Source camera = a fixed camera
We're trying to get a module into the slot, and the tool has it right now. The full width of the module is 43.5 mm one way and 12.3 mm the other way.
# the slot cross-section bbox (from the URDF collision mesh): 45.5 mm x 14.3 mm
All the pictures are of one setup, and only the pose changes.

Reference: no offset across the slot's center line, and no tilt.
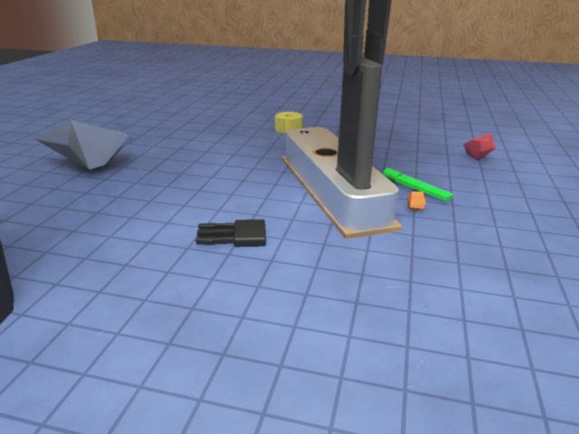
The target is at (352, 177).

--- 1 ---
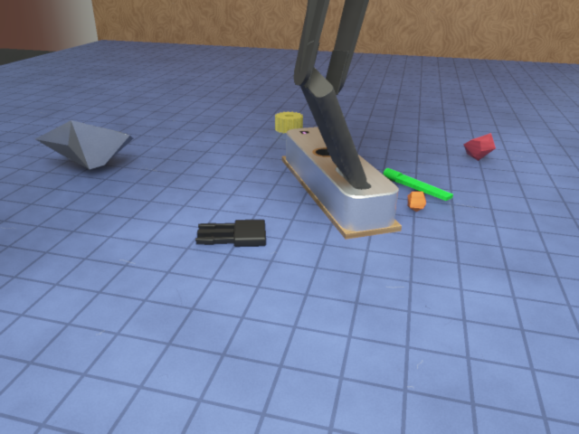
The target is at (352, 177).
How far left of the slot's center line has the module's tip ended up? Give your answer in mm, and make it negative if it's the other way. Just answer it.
3.4
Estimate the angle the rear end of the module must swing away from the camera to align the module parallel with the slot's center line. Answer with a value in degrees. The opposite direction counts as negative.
26
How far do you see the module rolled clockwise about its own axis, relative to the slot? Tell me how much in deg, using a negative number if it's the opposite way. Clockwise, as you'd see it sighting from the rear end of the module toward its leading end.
-2
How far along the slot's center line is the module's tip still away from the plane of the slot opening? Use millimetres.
6.8 mm

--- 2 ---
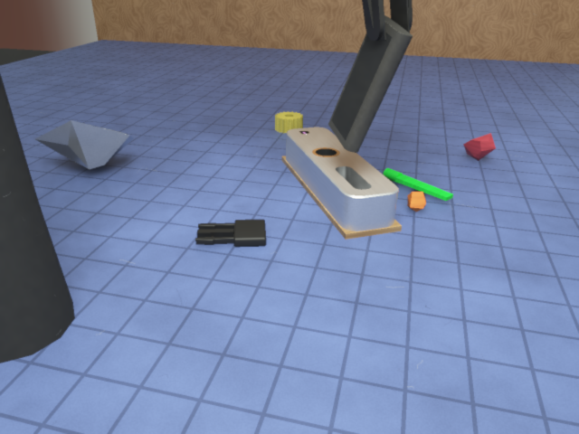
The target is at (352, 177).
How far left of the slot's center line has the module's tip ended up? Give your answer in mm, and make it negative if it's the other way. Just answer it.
9.8
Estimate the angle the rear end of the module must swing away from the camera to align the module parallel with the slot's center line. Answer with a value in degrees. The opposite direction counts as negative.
4
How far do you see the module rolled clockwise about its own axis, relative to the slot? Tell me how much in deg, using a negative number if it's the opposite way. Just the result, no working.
0
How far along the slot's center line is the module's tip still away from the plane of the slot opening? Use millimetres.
28.6 mm

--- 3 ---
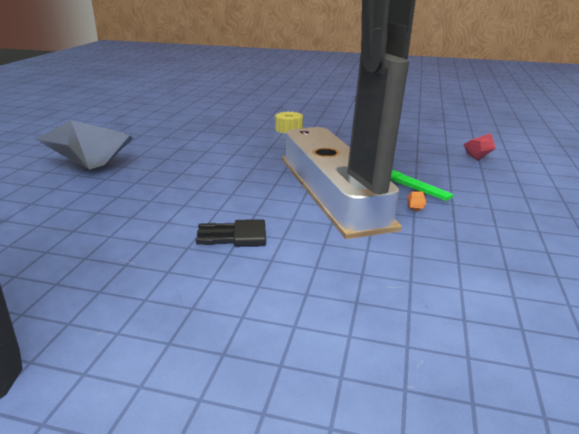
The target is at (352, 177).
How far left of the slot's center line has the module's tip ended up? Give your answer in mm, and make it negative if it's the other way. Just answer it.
-10.7
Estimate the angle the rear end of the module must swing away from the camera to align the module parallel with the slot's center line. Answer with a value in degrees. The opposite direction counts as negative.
-1
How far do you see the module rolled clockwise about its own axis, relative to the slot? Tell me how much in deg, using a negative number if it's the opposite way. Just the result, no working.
-6
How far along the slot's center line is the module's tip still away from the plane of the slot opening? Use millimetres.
8.1 mm

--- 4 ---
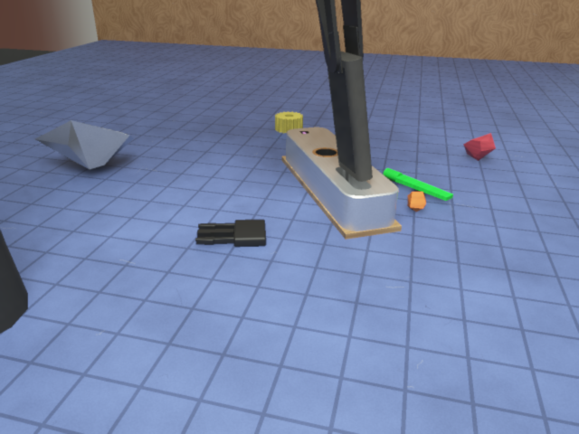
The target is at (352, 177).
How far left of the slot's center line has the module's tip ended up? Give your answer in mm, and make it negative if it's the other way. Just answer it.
-1.4
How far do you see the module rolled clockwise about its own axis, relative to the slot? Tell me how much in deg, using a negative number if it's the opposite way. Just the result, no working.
0
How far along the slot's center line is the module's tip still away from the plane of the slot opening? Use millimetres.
4.0 mm

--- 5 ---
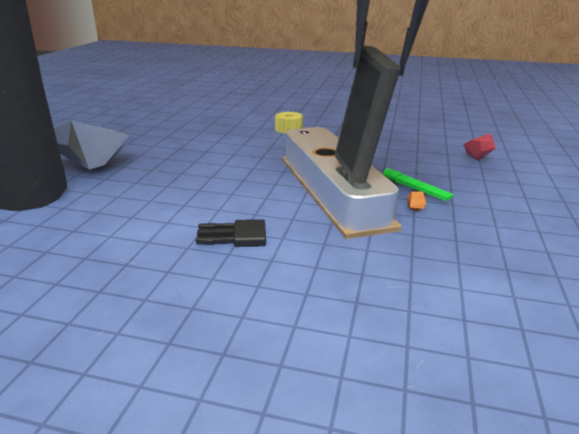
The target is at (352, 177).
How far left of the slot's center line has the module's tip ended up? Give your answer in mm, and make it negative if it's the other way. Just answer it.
2.8
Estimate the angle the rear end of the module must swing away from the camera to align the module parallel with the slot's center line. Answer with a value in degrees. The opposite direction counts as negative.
6
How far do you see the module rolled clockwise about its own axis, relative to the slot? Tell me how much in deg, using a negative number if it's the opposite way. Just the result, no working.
-1
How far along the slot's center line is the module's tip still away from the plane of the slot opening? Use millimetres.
5.6 mm
